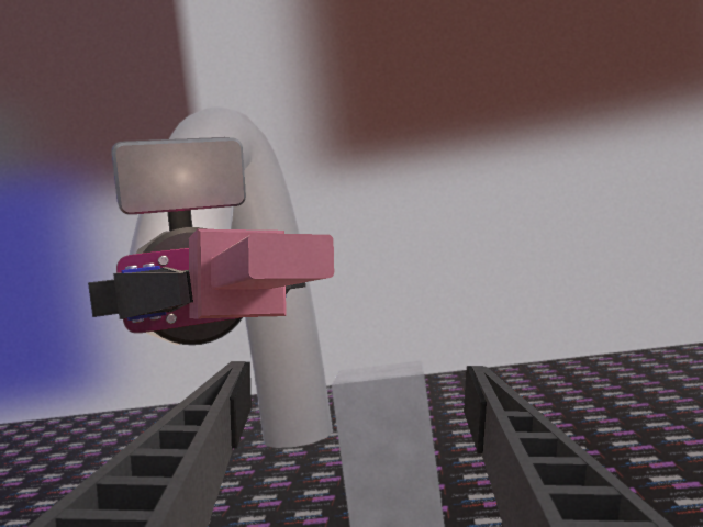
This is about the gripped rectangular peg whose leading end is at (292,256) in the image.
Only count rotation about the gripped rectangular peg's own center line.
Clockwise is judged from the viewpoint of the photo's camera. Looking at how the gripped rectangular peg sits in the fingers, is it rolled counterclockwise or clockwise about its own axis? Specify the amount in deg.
Clockwise, 7°

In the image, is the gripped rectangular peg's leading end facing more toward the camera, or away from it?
Toward
